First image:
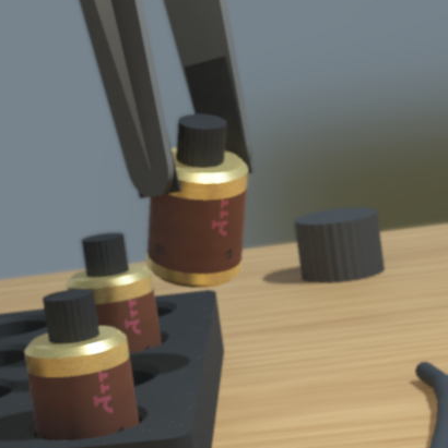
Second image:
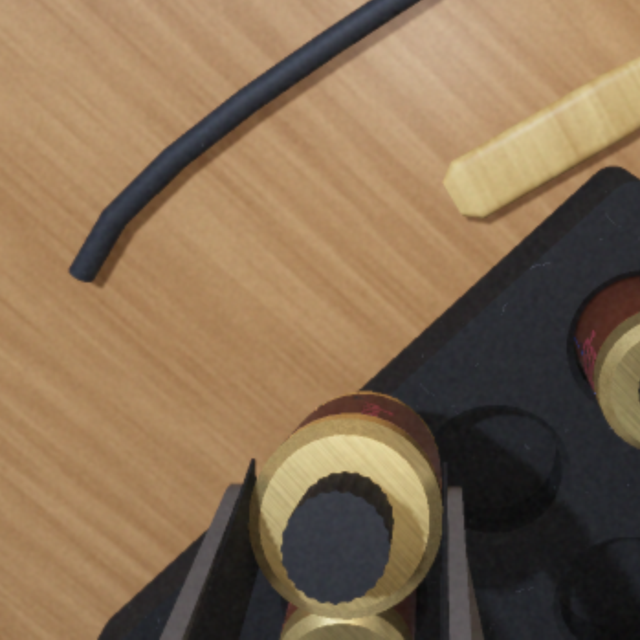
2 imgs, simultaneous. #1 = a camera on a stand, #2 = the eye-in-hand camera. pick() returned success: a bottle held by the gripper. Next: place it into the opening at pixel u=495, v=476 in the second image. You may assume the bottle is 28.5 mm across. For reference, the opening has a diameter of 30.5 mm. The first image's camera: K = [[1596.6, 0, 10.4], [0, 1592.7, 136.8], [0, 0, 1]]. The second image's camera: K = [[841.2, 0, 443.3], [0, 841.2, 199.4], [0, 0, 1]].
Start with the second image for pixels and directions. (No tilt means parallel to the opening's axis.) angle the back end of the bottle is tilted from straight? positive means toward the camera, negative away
+17°

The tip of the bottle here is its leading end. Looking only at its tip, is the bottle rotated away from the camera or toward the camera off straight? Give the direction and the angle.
Away from the camera, 17°

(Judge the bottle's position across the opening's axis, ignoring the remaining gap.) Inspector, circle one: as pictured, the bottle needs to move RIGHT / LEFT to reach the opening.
Right

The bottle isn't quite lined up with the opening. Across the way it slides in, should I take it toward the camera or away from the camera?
away
